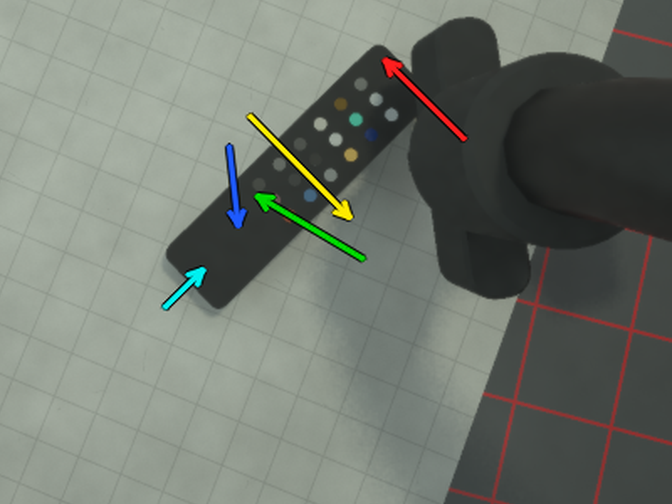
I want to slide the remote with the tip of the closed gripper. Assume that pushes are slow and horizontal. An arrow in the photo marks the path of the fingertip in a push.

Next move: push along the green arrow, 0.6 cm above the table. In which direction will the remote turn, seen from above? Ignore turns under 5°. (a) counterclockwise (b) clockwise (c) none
b
